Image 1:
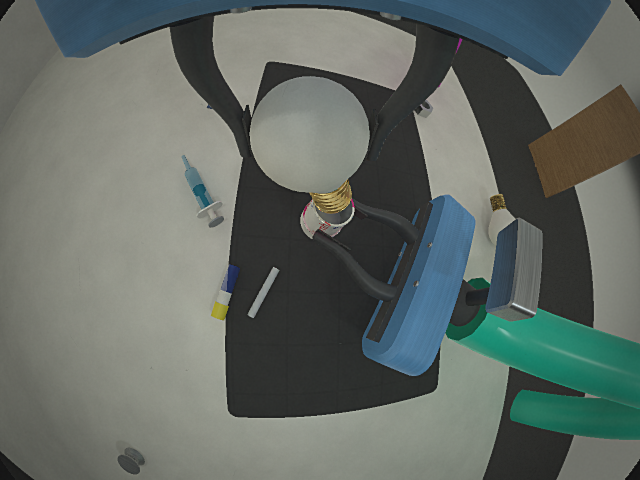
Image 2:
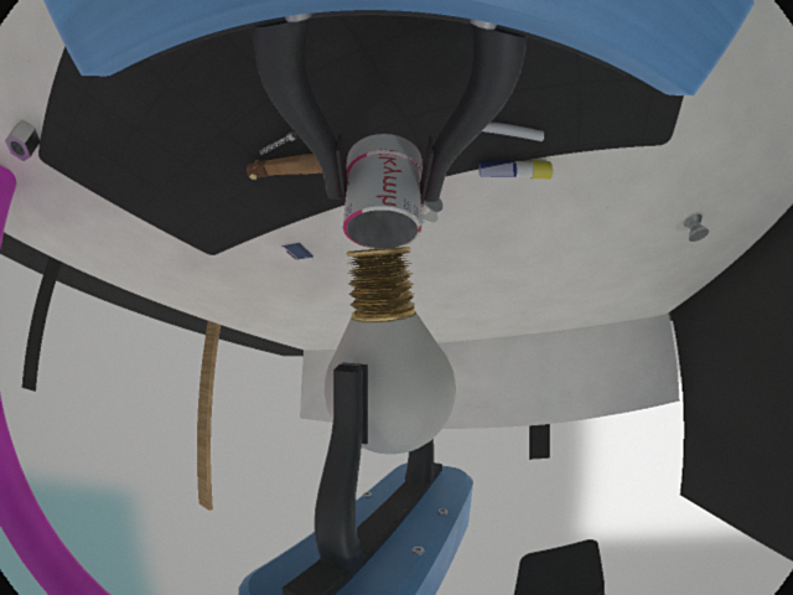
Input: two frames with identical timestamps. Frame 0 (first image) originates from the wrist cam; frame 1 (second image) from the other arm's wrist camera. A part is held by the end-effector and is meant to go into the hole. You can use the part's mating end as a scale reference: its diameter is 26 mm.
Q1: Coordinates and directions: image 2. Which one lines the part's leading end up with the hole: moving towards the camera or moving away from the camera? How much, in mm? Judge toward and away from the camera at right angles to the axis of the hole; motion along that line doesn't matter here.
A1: 3.7 mm towards

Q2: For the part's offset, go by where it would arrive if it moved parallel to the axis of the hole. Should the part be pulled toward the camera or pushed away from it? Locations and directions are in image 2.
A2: pulled

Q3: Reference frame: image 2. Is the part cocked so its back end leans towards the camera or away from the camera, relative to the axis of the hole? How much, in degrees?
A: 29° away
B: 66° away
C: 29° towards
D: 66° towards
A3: A

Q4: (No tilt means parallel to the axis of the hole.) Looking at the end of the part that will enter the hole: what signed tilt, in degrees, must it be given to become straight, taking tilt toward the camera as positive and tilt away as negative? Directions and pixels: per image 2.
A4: -29°

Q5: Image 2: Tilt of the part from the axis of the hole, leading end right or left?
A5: Left

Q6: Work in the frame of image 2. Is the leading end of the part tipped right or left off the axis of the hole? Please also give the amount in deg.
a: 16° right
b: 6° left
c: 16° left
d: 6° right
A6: b
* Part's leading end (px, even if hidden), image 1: (333, 197)
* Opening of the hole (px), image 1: (334, 205)
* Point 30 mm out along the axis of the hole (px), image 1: (350, 187)
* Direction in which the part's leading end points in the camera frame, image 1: [0.23, 0.37, 0.90]
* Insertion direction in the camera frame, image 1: [-0.25, 0.23, 0.94]
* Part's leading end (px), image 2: (378, 248)
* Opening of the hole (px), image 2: (382, 230)
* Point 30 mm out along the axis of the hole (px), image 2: (380, 305)
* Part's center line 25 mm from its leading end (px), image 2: (383, 312)
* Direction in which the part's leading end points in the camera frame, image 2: [-0.07, -0.98, -0.16]
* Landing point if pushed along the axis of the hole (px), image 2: (378, 235)
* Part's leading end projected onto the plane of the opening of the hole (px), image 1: (330, 201)

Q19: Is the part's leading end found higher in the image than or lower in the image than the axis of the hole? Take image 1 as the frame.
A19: Higher
